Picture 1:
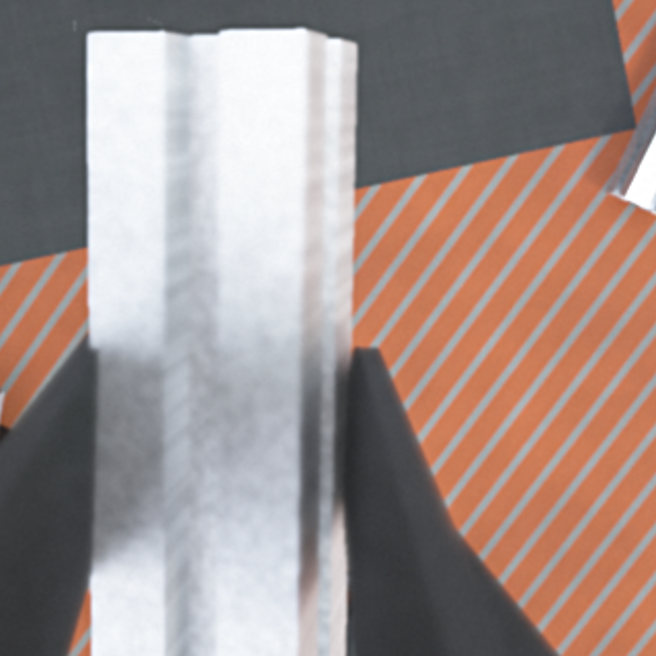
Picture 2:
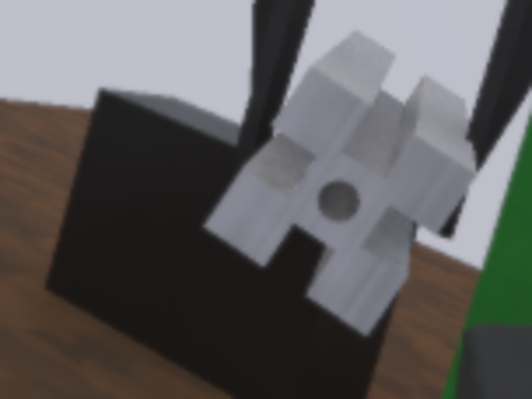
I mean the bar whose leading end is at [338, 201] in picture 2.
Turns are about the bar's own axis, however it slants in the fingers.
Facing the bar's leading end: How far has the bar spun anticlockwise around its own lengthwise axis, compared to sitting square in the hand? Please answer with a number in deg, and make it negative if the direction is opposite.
-17

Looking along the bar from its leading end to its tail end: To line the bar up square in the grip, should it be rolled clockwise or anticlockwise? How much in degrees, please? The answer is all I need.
Anticlockwise, 17°
